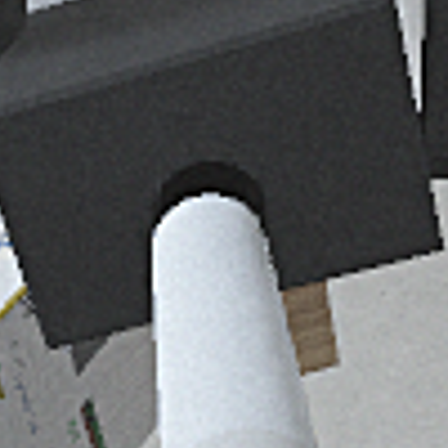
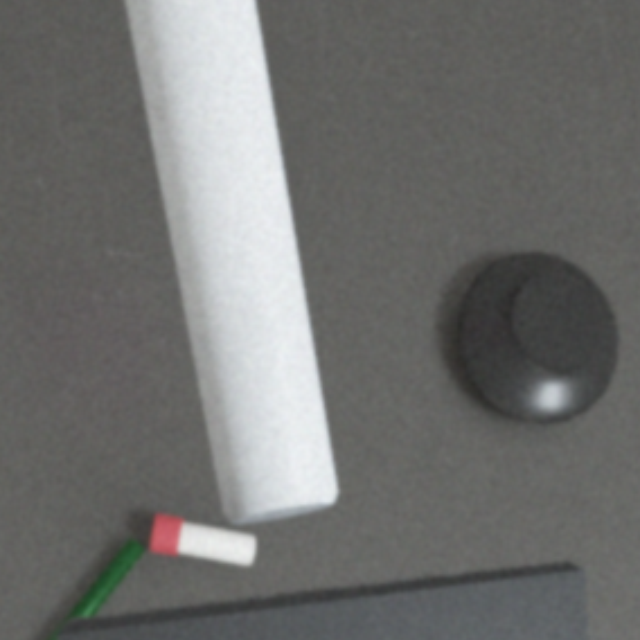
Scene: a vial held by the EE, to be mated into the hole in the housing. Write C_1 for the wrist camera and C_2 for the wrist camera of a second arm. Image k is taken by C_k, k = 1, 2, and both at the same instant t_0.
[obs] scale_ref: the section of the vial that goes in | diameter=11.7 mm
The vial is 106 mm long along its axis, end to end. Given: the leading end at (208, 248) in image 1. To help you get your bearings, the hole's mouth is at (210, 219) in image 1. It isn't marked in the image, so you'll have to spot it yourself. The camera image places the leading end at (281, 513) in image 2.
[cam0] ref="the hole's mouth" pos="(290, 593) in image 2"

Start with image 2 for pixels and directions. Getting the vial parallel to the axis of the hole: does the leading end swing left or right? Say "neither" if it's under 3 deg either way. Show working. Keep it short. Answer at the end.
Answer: Leading end at (281, 513)
30 mm back along its center line: (225, 201)
If it were straight, that would be at (247, 199)
The difference has a component of 21.4 px left
At about 10.31 px/mm, that's 21.4 / 10.31 = 2.1 mm
Its rear end leans asin(2.1 / 30) = 4° that way, so its leading end points right
Answer: Left

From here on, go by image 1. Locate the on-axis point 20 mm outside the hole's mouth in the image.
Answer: (206, 289)

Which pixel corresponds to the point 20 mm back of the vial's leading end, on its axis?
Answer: (219, 324)

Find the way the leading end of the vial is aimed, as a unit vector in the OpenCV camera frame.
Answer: [0.00, -0.52, 0.86]

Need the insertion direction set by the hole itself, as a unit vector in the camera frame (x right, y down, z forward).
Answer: [0.07, -0.52, 0.85]

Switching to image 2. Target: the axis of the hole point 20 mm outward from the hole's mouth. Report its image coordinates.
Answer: (268, 393)

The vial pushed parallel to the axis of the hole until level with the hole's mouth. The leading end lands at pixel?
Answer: (290, 592)

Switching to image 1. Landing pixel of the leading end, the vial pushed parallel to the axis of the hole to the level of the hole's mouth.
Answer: (210, 221)
